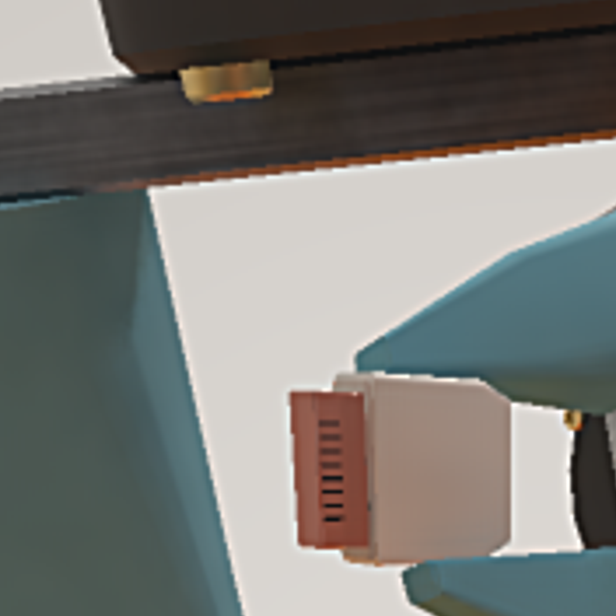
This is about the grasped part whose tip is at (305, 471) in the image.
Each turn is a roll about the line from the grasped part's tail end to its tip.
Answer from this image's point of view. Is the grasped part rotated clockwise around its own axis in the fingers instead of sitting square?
yes

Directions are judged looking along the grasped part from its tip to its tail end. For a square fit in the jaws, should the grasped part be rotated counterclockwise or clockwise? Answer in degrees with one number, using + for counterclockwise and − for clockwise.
18.4

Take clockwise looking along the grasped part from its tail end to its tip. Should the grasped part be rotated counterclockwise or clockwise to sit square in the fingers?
clockwise

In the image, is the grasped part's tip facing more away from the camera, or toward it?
toward
